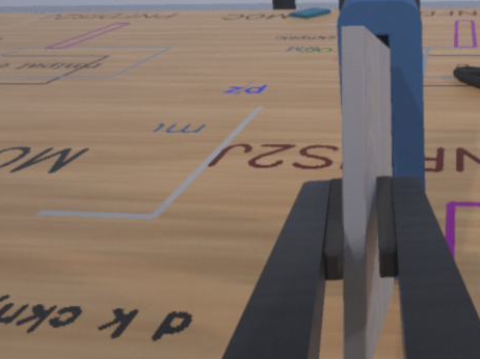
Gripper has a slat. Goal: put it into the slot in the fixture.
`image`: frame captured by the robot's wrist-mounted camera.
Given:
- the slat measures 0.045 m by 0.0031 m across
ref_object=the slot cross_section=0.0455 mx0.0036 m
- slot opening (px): (383, 138)
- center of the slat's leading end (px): (384, 166)
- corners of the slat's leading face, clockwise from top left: (374, 49), (390, 49), (394, 288), (377, 288)
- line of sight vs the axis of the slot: 23 deg
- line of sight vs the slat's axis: 9 deg
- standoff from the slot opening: 13.3 mm
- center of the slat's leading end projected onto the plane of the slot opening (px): (383, 139)
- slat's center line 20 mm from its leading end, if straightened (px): (384, 222)

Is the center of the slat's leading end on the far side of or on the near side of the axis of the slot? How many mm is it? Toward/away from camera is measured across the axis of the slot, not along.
0.0 mm

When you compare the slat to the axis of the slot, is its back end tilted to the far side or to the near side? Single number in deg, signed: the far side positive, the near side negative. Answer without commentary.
-20

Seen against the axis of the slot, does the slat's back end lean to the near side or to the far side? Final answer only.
near side

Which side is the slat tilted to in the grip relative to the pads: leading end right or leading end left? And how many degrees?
right, 7 deg

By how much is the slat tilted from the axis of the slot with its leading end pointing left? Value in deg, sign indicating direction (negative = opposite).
-7
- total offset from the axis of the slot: 0.0 mm
